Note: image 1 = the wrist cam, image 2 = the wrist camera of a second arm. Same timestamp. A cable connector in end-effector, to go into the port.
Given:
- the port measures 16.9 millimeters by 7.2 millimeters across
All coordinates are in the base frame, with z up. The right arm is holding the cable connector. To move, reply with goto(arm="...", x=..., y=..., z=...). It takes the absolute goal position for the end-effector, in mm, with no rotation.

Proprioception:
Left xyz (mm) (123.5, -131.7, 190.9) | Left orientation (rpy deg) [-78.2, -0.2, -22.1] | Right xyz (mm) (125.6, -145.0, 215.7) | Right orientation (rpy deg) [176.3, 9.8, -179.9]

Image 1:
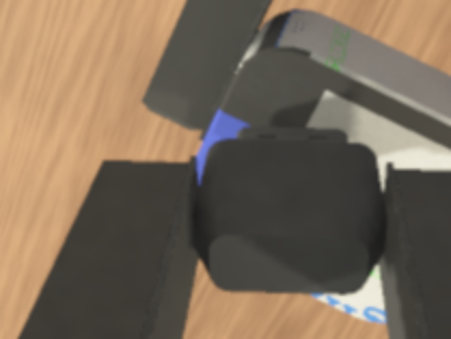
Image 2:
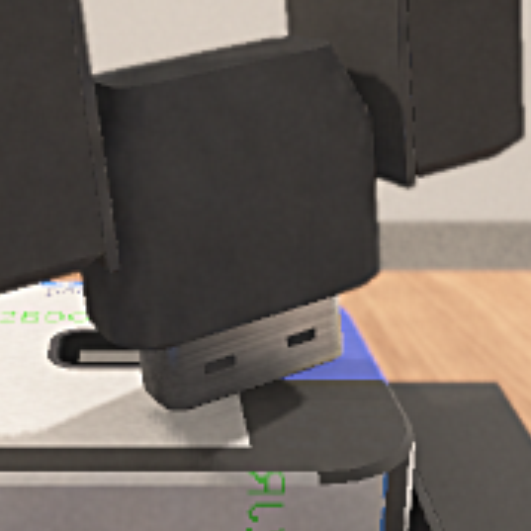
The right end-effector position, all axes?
(125.6, -145.0, 215.7)
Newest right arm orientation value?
[176.3, 9.8, -179.9]
